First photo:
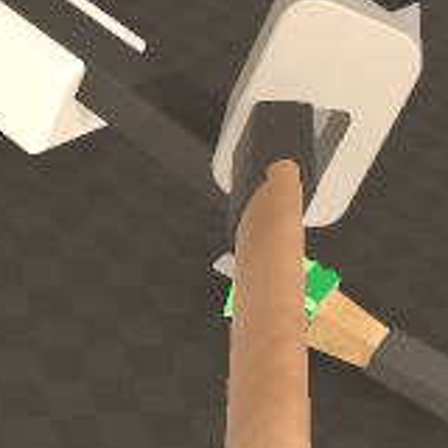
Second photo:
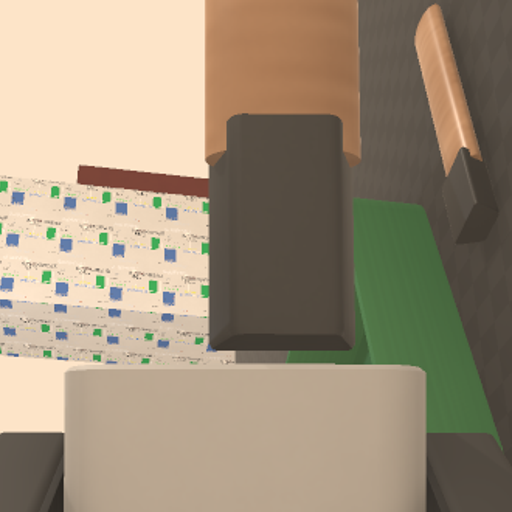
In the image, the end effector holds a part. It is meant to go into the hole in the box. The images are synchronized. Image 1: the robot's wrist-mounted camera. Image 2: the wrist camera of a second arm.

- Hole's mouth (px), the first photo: [303, 147]
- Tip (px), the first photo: [269, 136]
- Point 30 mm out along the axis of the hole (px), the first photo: [287, 259]
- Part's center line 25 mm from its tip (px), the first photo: [268, 232]
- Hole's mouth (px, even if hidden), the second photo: [290, 374]
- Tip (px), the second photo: [284, 342]
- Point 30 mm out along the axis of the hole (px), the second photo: [291, 97]
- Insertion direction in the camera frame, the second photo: [0.00, 1.00, 0.00]
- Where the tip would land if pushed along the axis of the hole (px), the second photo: [284, 369]
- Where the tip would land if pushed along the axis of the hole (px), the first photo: [271, 127]
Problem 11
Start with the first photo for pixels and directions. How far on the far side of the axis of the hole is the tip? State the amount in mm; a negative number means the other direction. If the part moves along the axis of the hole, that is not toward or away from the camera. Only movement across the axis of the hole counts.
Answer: -2
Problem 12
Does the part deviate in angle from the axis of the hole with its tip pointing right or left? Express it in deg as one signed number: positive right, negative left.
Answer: -5
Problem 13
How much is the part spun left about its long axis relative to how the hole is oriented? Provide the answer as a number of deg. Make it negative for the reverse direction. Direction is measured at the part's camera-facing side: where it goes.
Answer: 2
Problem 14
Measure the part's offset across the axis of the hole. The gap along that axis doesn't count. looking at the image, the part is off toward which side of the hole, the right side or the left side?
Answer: the left side
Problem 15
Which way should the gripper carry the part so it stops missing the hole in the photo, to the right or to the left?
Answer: It should carry it to the right.
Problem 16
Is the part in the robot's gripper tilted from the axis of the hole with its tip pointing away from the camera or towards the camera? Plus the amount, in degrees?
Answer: 1° towards
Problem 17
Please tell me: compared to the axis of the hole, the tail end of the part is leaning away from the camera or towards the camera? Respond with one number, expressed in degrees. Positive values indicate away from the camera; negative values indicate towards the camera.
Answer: 1
